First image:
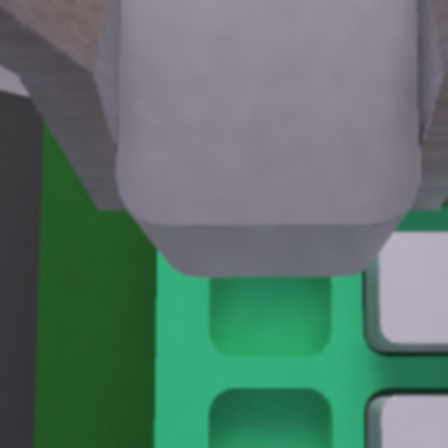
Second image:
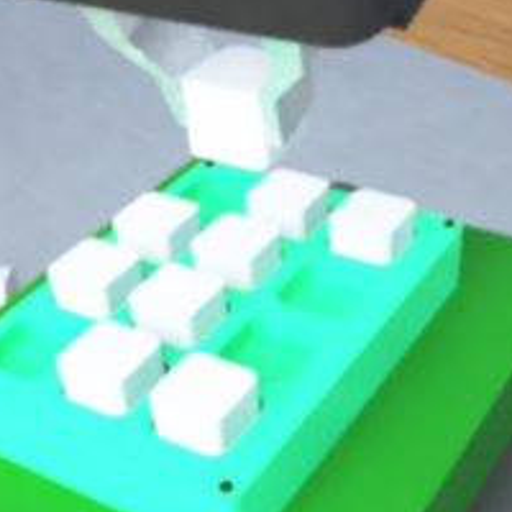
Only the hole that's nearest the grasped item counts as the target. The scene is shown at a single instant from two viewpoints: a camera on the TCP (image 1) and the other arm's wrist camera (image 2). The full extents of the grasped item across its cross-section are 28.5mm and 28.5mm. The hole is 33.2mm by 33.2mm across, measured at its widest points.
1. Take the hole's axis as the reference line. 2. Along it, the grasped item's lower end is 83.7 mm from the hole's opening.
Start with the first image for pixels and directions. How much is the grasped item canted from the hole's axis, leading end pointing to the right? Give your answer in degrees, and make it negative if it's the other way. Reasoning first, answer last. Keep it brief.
Leading end at [269, 171]
20 mm back along its center line: [268, 94]
If it were straight, that would be at [270, 94]
The difference has a component of 2.0 px to the left
At about 10.08 px/mm, that's 2.0 / 10.08 = 0.2 mm
Its top leans asin(0.2 / 20) = 1° that way, so its leading end points to the right
Answer: 1

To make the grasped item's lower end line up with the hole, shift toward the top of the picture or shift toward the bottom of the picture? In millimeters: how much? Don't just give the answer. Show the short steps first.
Leading end at [269, 171], hole at [270, 296]
Gap along the axis ≈ 83.7 mm
Pushed straight in, it lands at [269, 289]
Its miss has a component of 6.4 px toward the top of the picture
Scale that way ≈ 3.62 px/mm
Offset = 6.4 / 3.62 = 1.8 mm
Answer: 1.8 mm down
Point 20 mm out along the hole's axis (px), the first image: [270, 281]
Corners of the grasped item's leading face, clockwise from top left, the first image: [164, 69], [376, 68], [379, 277], [161, 277]
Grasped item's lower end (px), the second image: [249, 141]
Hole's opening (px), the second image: [270, 346]
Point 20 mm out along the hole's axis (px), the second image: [266, 303]
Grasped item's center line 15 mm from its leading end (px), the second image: [245, 94]
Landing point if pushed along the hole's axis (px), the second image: [268, 349]

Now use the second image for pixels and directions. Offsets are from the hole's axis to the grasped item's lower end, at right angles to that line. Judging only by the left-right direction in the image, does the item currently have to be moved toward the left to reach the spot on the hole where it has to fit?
No

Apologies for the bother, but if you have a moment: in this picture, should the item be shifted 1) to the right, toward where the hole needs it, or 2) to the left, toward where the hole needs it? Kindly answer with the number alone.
1
